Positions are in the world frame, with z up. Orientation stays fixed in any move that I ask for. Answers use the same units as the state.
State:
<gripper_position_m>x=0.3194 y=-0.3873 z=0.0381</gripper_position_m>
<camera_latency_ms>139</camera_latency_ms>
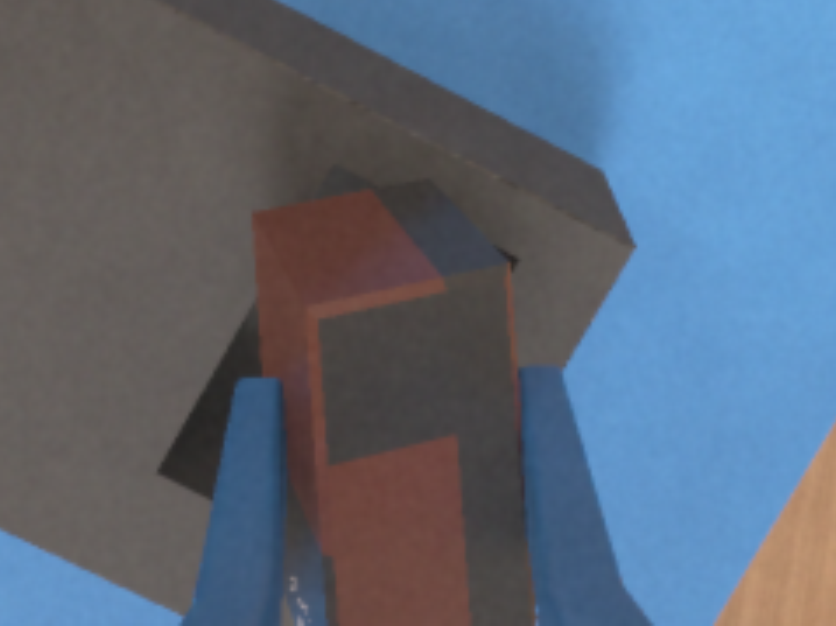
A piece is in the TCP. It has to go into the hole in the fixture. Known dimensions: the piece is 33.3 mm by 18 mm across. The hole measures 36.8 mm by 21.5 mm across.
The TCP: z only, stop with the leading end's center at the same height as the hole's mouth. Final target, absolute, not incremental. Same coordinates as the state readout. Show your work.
Now at x=0.3194 y=-0.3873 z=0.0381
Move by x=0.0000 y=0.0000 z=-0.0043
x: 0.3194 + 0.0000 = 0.3194
y: -0.3873 + 0.0000 = -0.3873
z: 0.0381 - 0.0043 = 0.0338
Answer: x=0.3194 y=-0.3873 z=0.0338

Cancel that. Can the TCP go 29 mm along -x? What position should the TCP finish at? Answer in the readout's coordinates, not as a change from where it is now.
x=0.2904 y=-0.3873 z=0.0381
